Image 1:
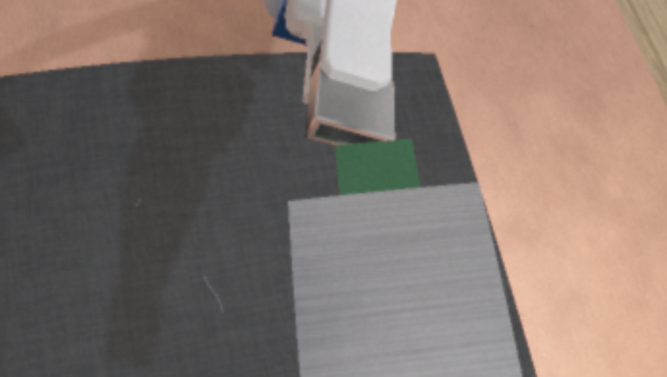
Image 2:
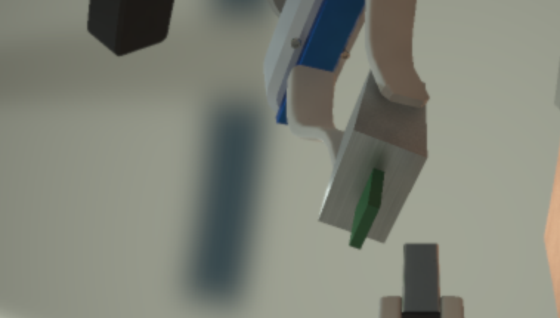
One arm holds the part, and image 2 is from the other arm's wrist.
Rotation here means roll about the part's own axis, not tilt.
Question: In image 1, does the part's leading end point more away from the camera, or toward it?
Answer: away

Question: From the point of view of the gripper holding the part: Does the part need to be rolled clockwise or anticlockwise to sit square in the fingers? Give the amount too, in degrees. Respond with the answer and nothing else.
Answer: 3° anticlockwise

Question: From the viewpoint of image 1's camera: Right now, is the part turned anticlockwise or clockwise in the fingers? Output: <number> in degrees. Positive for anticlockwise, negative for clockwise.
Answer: -3
